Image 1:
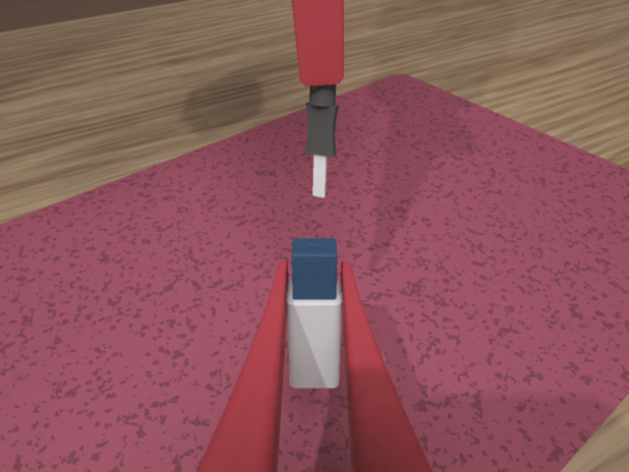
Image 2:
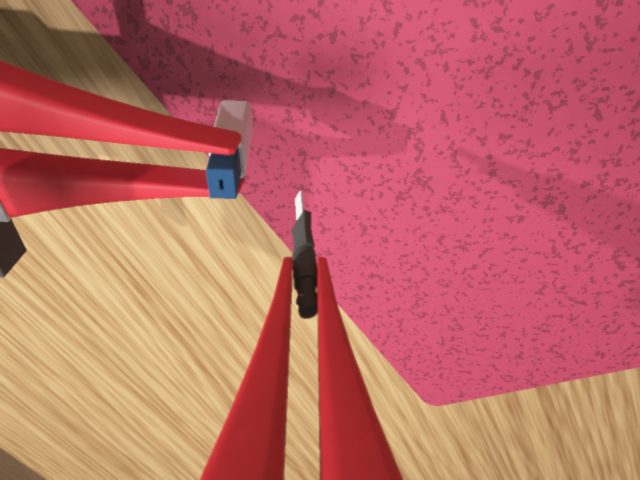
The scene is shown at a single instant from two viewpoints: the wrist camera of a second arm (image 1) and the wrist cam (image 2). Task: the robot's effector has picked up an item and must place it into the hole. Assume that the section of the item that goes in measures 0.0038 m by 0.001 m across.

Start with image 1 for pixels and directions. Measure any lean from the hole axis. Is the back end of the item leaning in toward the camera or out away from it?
away
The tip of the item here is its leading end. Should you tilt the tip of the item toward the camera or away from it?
away
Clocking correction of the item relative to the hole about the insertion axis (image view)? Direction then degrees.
CCW 26 deg
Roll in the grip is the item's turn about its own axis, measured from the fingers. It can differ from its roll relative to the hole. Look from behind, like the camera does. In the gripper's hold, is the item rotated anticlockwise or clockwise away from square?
It's rotated clockwise by 26 degrees.
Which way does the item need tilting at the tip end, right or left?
Right
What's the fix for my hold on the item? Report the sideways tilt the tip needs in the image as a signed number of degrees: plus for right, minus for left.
2°
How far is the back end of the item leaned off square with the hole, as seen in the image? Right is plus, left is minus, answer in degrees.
2°
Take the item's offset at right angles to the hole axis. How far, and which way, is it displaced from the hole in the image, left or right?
1 mm right
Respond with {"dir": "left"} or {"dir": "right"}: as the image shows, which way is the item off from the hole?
{"dir": "right"}
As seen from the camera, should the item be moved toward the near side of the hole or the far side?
near
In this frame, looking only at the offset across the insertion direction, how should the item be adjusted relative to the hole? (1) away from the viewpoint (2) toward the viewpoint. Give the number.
2
